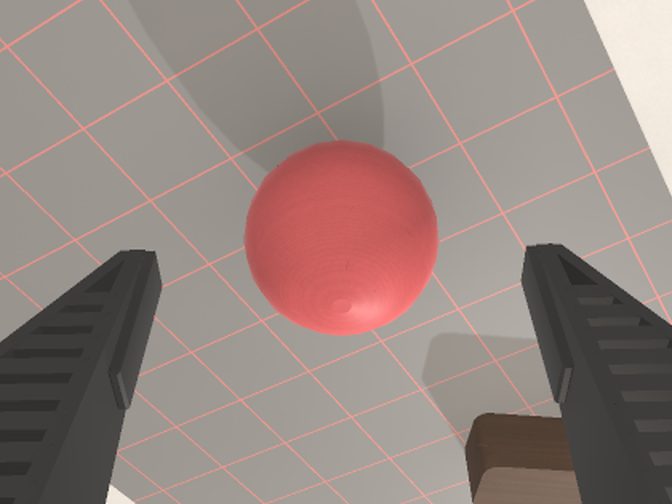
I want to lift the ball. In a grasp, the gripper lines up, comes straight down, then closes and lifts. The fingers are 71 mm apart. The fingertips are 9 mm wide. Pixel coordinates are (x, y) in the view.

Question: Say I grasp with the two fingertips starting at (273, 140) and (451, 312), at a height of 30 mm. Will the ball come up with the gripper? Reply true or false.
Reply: true
